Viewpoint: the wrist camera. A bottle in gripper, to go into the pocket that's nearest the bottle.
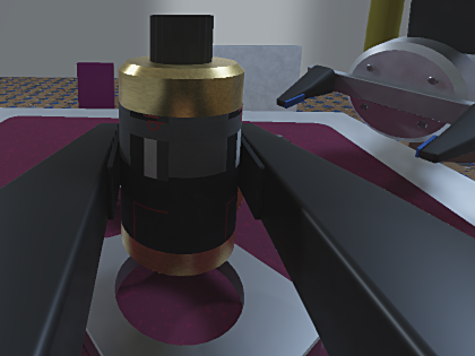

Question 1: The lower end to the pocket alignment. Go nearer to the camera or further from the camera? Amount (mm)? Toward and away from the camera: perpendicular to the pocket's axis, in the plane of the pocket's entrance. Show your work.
Lower end at (177, 238), pocket at (178, 283)
Gap along the axis ≈ 17.2 mm
Pushed straight in, it lands at (176, 287)
Its miss has a component of 4.6 px nearer to the camera
Scale that way ≈ 2.54 px/mm
Offset = 4.6 / 2.54 = 1.8 mm
Final answer: 1.8 mm further
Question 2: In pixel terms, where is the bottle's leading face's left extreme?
(128, 235)
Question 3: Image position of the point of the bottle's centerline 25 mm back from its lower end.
(178, 160)
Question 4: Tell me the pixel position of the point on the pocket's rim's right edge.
(243, 287)
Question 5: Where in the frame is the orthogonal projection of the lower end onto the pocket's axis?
(179, 234)
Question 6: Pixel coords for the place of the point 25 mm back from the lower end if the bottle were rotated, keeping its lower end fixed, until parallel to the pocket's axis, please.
(178, 160)
